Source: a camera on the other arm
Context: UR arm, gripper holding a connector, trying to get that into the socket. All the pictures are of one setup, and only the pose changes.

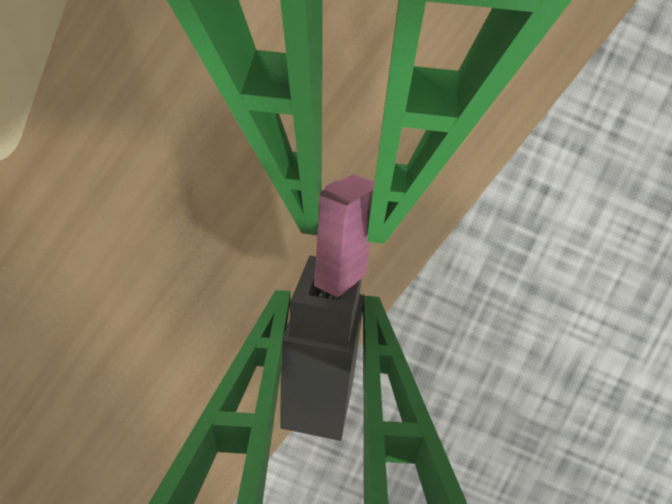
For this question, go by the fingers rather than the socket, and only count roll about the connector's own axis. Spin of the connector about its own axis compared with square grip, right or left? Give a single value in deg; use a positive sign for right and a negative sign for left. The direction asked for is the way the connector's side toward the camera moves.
-28
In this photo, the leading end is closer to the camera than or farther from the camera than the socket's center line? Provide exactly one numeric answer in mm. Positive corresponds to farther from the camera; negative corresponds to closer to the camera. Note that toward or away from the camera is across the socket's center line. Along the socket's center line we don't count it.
0.7
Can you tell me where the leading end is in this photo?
[340, 280]
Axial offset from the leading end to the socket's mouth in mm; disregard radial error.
0.2 mm

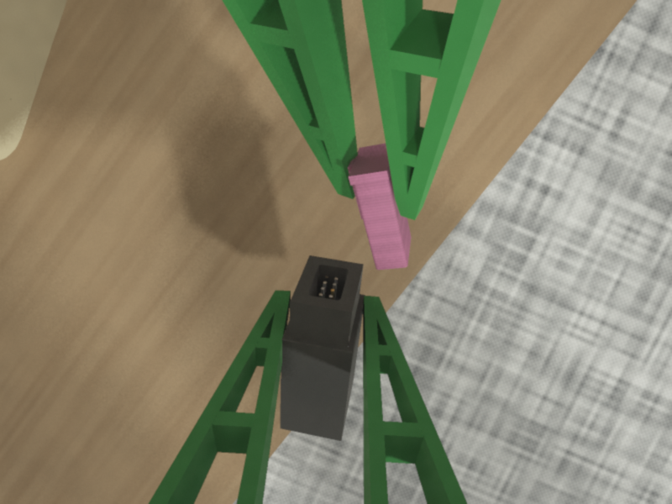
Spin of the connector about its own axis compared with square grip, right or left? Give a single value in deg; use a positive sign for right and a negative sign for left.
22
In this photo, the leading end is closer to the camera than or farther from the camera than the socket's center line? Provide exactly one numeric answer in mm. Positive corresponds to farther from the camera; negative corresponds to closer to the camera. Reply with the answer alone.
2.6
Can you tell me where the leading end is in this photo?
[394, 253]
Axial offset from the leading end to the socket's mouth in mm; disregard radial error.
9.0 mm

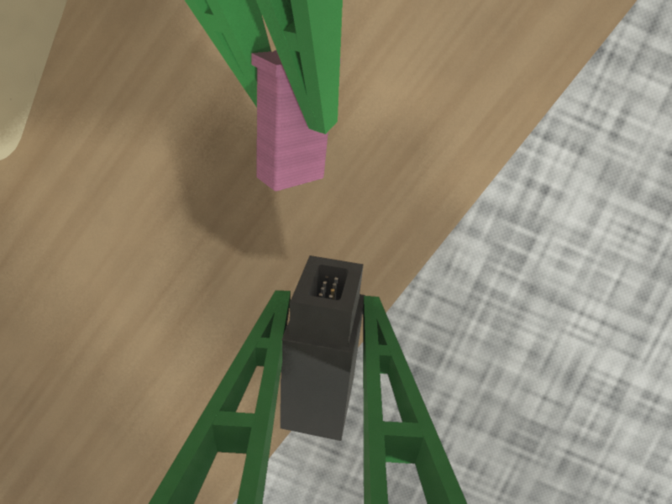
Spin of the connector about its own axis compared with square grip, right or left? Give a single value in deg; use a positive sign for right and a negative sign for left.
-12
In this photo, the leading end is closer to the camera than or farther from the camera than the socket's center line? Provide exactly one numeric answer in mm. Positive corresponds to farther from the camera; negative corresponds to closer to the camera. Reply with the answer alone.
-0.6
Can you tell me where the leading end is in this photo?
[290, 177]
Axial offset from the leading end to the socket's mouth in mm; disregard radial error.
27.6 mm

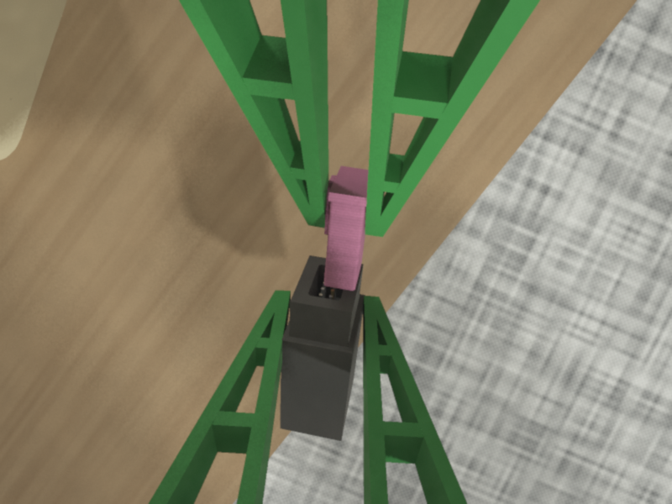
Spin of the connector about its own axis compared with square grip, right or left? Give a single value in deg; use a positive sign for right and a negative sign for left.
0
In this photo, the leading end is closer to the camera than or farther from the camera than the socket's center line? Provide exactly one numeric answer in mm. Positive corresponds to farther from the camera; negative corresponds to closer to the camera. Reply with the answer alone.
0.7
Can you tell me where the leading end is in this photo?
[343, 273]
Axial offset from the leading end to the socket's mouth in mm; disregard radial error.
2.3 mm

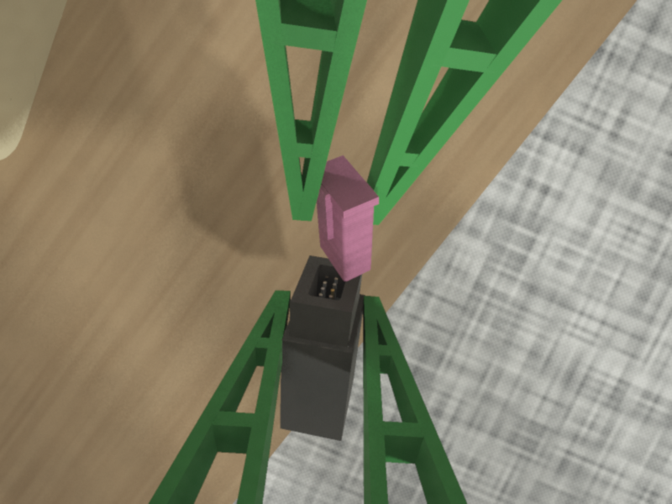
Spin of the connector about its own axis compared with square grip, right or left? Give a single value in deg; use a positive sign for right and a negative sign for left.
23
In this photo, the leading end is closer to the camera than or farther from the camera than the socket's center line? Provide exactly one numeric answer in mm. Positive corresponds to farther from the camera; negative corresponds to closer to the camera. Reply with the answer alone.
1.6
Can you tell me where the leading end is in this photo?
[344, 257]
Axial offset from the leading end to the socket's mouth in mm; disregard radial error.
6.5 mm

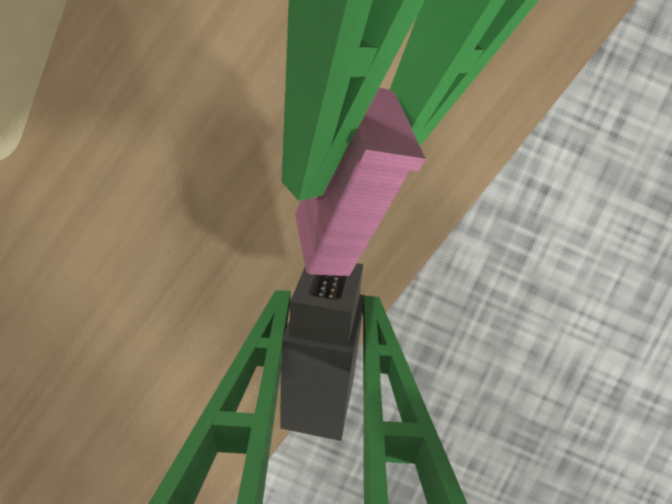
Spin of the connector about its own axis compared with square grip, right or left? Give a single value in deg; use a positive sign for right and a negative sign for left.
-27
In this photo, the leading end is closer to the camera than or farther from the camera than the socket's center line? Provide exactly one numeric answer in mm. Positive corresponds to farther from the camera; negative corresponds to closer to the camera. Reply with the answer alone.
-29.2
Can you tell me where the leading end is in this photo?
[321, 244]
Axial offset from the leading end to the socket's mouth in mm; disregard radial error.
29.3 mm

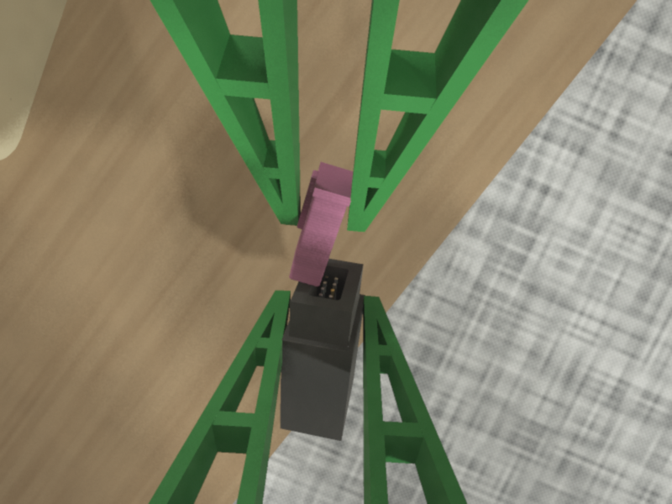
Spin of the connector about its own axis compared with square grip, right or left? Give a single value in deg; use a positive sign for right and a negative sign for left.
0
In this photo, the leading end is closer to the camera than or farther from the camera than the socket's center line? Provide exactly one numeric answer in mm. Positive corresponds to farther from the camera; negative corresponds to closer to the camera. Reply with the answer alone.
1.5
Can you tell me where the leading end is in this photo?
[306, 268]
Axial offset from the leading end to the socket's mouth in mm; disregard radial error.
2.5 mm

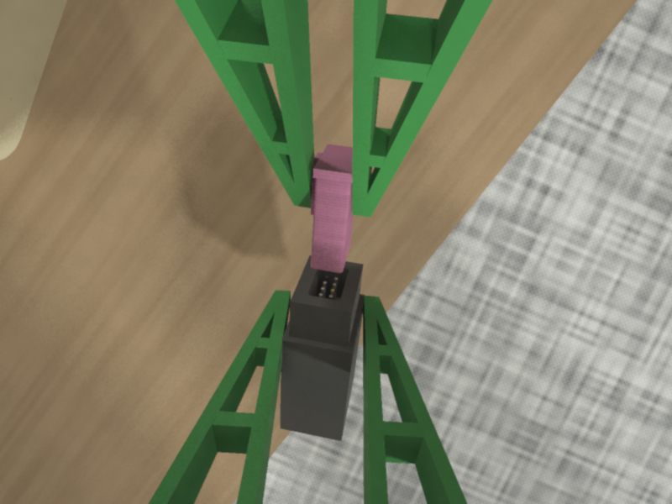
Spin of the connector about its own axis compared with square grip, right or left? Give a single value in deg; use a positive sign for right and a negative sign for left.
0
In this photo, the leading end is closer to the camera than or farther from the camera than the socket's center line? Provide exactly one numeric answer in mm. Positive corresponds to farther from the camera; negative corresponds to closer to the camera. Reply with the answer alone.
0.0
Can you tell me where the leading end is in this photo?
[331, 256]
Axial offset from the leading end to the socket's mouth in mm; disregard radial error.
7.6 mm
